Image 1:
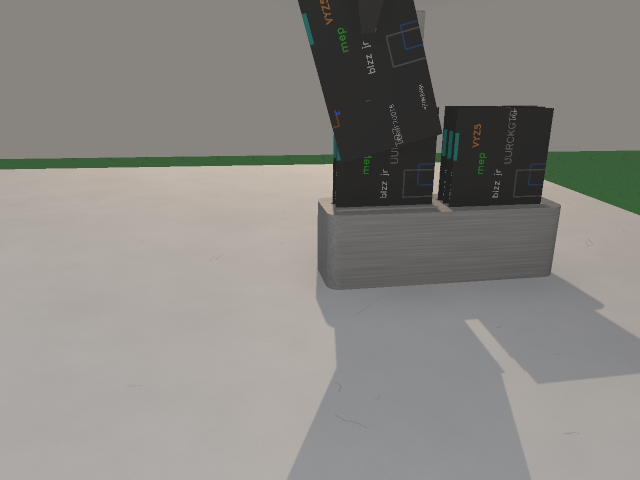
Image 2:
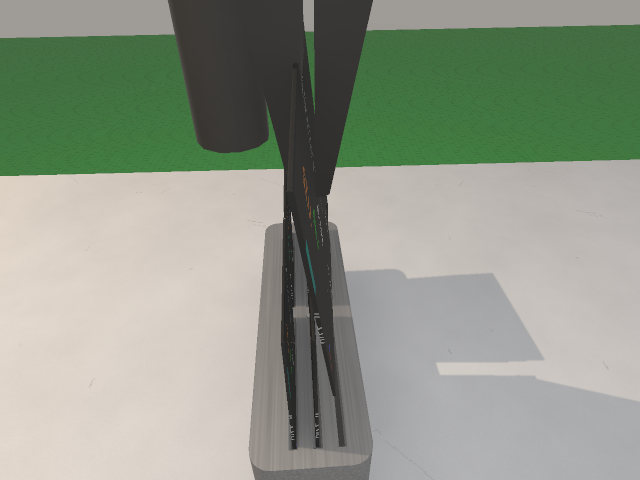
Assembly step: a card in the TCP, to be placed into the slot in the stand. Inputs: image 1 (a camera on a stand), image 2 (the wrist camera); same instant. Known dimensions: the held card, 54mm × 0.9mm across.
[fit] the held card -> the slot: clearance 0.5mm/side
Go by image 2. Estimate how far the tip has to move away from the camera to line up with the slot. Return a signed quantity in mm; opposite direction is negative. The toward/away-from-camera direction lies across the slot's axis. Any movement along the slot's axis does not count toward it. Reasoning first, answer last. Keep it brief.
Image 2: tip at (331, 310), slot at (334, 370)
Image 1: tip at (392, 148), slot at (388, 208)
Let g be the gap along the axis, d the offset away from image 2's camera, and s the offset to the right in image 2
s ≈ -1.1 mm
In image 2 it looks 18.5 mm out along the axis: 0.57 g + 0.82 d + 0.01 s = 18.5
In image 1 it looks 30.8 mm out along the axis: 0.97 g + 0.05 d - 0.24 s = 30.8
Solving: g = 31.4 mm, d = 0.7 mm
So: -0.7

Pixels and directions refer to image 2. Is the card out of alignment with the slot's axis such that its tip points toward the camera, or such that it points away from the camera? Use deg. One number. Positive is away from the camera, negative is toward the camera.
16

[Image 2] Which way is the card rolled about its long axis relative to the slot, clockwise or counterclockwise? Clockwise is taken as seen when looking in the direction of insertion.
Clockwise

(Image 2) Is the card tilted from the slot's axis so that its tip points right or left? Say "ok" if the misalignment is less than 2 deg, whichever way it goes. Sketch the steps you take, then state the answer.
Tip at (331, 310)
50 mm back along its center line: (316, 212)
If it were straight, that would be at (332, 175)
The difference has a component of 14.1 px left
At about 4.1 px/mm, that's 14.1 / 4.1 = 3.4 mm
Its upper end leans asin(3.4 / 50) = 4° that way, so its tip points right
So: Right

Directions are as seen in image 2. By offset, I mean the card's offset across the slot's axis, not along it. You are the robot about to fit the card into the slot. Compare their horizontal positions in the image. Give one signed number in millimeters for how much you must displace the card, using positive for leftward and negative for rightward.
-1.1 mm

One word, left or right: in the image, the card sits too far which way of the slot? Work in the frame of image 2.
left

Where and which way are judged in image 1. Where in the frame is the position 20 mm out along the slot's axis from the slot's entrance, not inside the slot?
(390, 171)

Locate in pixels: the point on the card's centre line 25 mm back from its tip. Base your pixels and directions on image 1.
(380, 100)

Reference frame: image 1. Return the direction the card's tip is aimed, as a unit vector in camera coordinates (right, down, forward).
[0.27, 0.93, 0.26]

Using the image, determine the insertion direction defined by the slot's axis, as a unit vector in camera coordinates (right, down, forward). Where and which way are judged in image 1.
[-0.01, 0.95, 0.31]

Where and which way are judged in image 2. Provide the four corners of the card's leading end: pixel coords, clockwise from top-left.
(328, 247), (330, 247), (335, 391), (332, 391)

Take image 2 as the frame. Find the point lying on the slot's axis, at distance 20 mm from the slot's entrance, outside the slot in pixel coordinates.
(334, 335)

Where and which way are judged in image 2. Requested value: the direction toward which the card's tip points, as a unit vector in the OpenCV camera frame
[0.09, 0.61, 0.79]

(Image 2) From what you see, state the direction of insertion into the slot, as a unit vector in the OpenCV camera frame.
[0.01, 0.80, 0.59]

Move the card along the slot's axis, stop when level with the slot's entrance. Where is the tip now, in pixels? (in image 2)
(331, 368)

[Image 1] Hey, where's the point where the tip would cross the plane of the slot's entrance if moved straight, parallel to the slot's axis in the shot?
(389, 208)
